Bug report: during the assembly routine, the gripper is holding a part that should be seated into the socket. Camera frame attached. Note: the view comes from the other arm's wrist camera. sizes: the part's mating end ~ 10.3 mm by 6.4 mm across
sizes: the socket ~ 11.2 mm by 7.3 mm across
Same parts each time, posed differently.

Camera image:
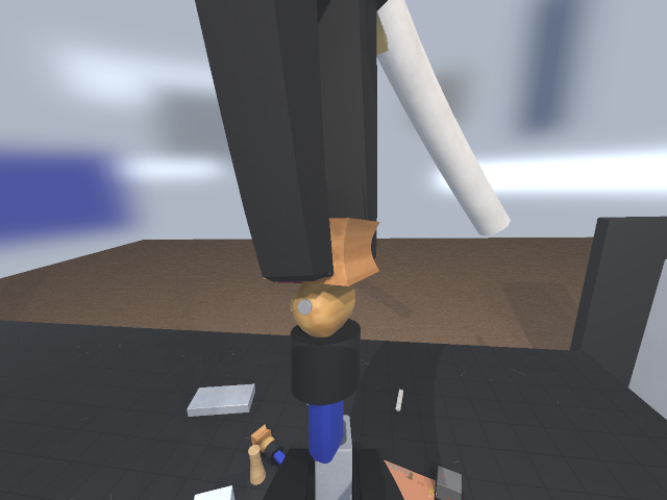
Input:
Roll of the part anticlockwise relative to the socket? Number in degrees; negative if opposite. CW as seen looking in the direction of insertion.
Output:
-25
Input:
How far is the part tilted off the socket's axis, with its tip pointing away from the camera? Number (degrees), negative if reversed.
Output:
0

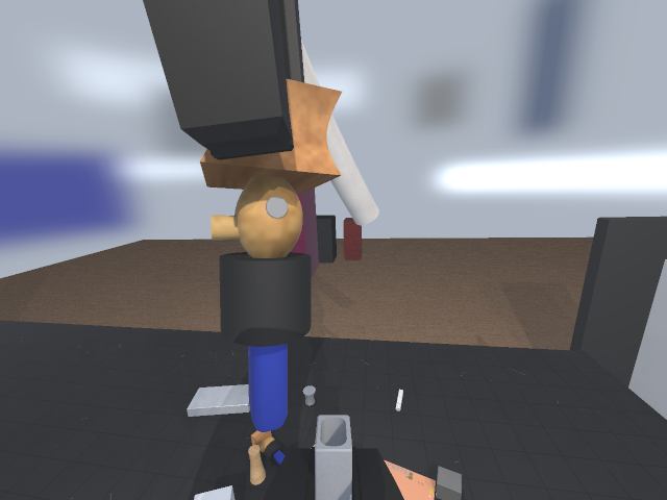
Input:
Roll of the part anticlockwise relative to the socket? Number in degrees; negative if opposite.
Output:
+23
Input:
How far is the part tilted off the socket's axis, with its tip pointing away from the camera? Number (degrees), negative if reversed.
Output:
0

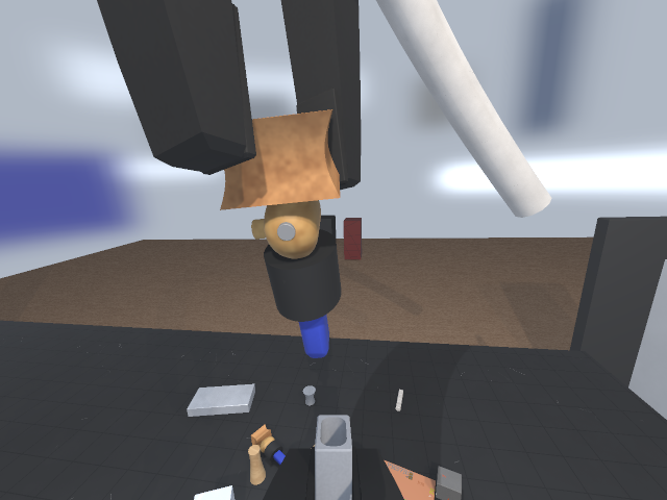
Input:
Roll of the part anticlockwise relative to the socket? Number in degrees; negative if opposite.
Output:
-2
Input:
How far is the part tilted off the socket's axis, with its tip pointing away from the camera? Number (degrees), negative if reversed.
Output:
+24
